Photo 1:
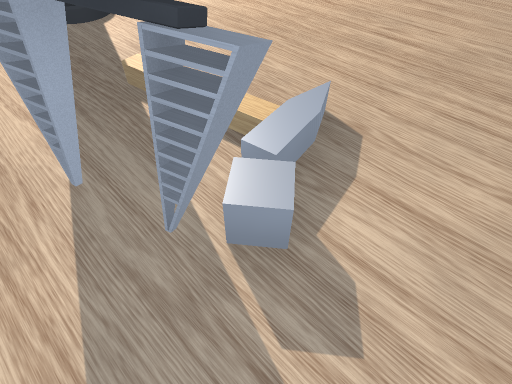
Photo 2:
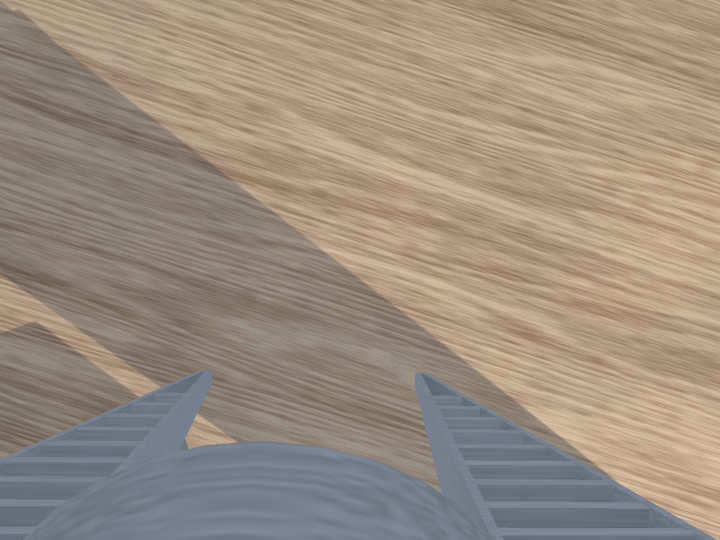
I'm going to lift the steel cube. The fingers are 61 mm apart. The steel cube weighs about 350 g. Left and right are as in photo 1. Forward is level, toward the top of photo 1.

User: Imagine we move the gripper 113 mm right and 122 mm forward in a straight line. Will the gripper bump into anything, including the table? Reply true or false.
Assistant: true
